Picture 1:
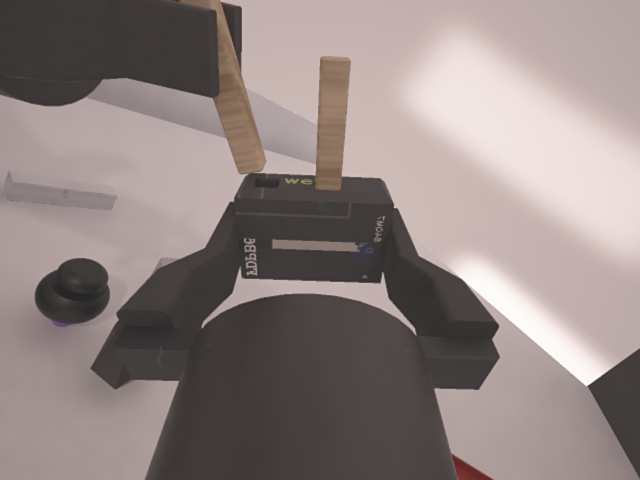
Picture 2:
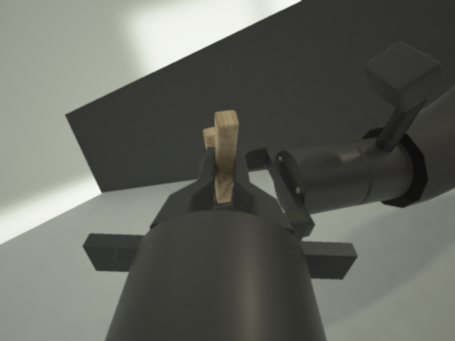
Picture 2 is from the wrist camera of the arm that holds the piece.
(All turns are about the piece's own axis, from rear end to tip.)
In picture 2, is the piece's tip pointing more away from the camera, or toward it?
Away

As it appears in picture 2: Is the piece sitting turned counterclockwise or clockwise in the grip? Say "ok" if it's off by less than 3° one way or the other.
Counterclockwise
